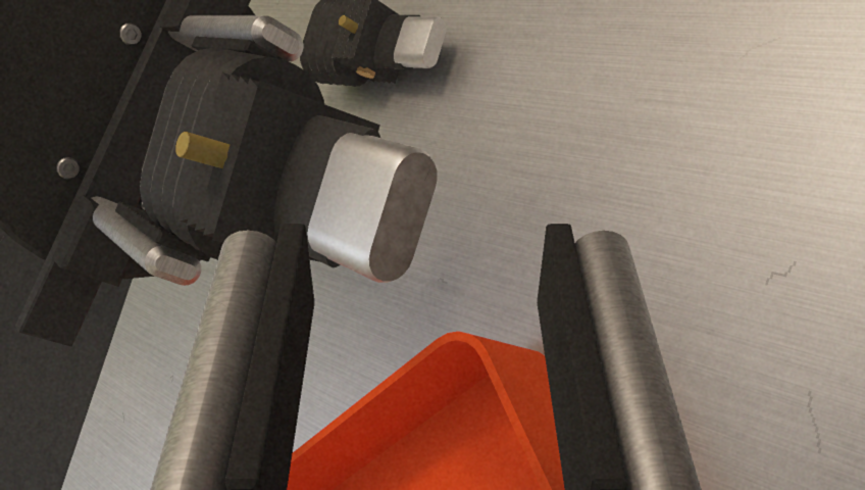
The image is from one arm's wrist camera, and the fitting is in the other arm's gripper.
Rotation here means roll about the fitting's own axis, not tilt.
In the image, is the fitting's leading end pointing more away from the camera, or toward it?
Toward

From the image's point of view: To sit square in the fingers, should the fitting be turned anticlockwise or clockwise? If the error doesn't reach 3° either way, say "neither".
Clockwise

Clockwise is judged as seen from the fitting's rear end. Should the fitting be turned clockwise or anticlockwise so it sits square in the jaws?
Anticlockwise

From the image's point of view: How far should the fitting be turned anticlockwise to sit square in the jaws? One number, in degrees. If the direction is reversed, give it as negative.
-9

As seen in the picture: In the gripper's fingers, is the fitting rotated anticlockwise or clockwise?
Anticlockwise
